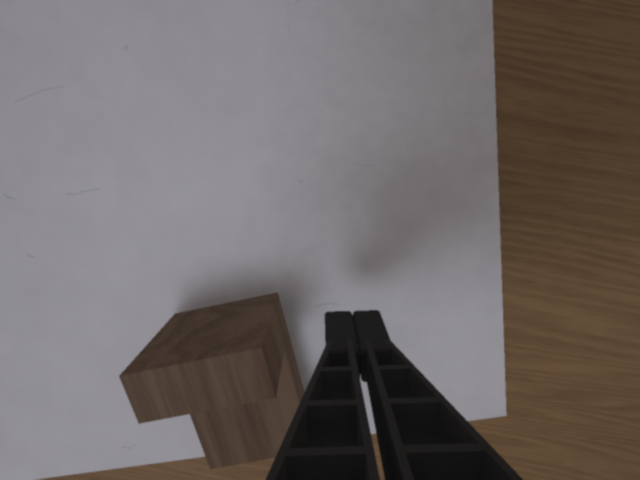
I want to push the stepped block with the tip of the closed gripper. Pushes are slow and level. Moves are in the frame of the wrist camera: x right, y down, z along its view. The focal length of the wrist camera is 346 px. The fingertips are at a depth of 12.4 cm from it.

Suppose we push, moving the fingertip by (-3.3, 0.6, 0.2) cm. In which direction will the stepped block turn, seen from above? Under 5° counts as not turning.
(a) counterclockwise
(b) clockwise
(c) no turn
a

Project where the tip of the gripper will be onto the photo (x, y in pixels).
(260, 339)

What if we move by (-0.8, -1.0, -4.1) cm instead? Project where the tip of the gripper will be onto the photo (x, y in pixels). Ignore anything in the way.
(333, 321)

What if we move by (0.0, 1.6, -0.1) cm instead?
(352, 370)

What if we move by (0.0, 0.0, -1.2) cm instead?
(355, 333)
